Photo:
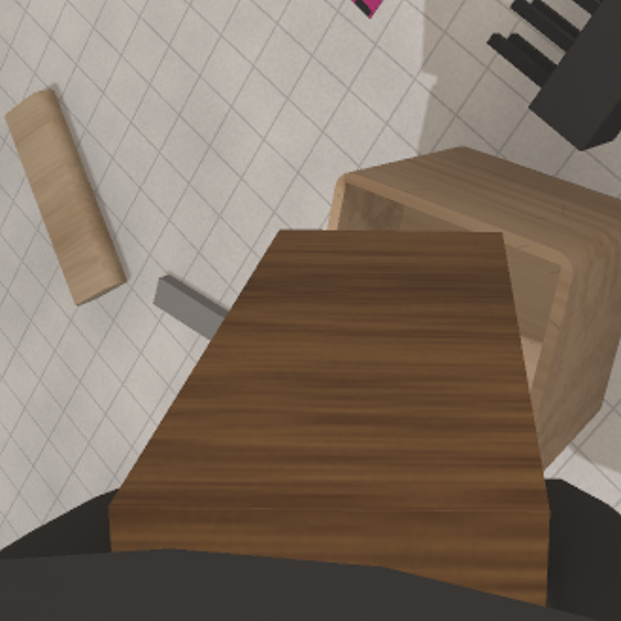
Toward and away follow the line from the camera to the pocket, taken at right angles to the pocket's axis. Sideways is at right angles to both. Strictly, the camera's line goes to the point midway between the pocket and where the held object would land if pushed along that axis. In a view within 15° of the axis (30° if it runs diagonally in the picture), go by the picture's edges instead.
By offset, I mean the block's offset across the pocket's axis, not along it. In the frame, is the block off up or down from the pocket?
up

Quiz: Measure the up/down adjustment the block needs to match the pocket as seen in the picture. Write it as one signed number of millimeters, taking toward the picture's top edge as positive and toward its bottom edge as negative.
-3 mm

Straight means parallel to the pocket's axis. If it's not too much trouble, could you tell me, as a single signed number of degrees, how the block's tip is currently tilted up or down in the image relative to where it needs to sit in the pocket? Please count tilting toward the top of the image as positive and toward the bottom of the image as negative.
+19.8°

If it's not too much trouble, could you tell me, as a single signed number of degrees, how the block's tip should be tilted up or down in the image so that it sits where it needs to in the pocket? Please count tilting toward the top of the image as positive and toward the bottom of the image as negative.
-19.8°

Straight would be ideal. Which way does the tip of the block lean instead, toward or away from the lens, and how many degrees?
Away from the lens, 21.7°

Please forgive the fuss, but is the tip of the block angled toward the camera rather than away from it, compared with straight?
No

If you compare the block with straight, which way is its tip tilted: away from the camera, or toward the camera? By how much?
Away from the camera, 21.7 degrees

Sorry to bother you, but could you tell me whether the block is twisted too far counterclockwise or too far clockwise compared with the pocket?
Counterclockwise

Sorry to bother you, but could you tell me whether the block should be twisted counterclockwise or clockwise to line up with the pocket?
Clockwise

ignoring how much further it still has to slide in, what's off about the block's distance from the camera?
it's too close

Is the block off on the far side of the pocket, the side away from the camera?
No

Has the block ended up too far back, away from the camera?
No
